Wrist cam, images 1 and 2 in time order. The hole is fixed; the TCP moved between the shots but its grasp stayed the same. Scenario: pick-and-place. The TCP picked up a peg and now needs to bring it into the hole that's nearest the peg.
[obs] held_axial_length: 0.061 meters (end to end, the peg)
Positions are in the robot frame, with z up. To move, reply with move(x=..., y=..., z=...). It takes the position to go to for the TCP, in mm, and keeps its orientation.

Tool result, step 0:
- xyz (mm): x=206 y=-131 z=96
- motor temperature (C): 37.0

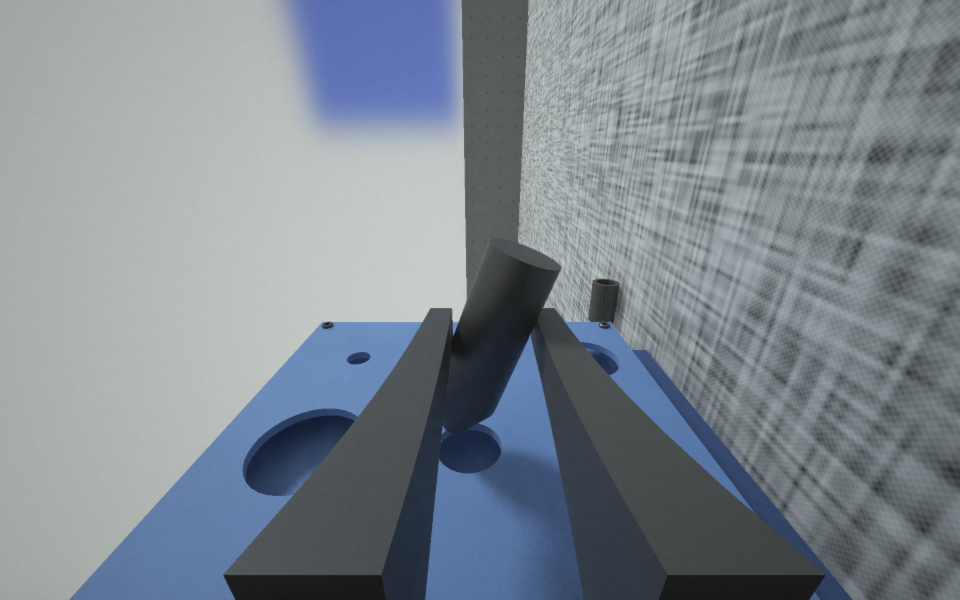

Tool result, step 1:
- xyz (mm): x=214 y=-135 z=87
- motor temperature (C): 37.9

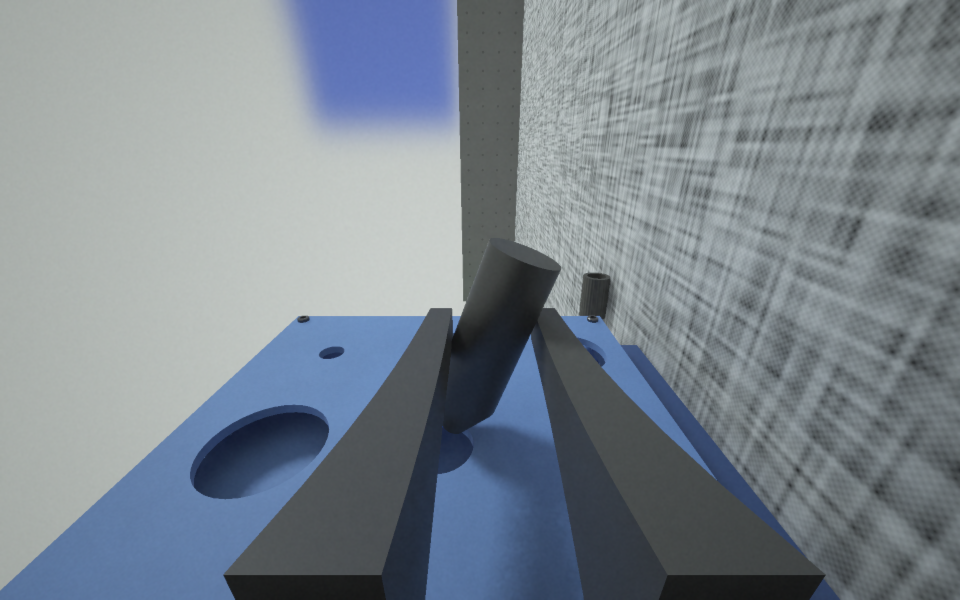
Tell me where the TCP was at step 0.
x=206 y=-131 z=96
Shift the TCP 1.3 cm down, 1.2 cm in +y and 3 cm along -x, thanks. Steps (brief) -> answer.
Now at x=214 y=-135 z=87
Move by x=-30 y=12 z=-13
x: 214 - 30 = 184
y: -135 + 12 = -123
z: 87 - 13 = 74
Final answer: move(x=184, y=-123, z=74)
